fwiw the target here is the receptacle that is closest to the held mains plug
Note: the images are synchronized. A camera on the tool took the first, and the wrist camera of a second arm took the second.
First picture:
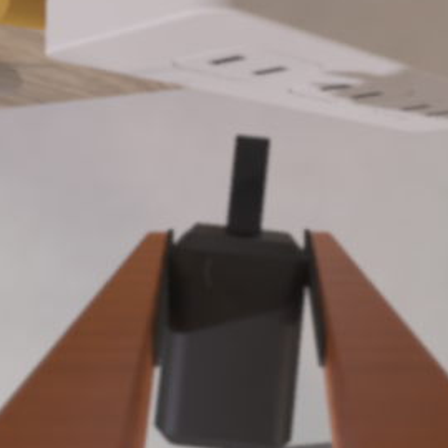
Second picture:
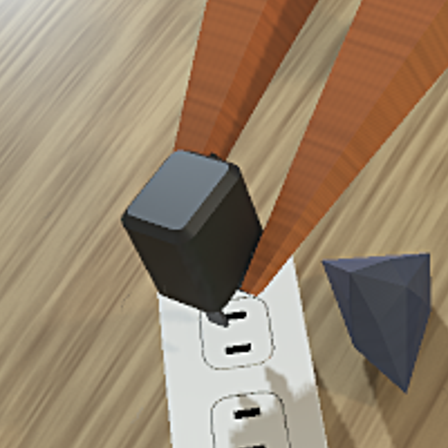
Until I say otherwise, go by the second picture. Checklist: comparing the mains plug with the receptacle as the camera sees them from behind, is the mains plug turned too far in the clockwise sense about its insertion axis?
Yes

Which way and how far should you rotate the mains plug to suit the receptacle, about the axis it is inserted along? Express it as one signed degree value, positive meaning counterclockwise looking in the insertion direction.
+40°

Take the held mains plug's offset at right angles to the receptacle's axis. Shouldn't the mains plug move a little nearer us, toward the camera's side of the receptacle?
No

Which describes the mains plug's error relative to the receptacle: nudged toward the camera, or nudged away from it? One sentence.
It's nudged toward the camera.

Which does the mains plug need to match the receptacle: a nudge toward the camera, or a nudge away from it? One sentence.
It needs a nudge away from the camera.

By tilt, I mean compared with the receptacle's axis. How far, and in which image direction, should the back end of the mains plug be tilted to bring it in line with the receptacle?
9° to the right

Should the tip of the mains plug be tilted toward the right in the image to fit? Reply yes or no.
no

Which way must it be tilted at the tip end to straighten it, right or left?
left
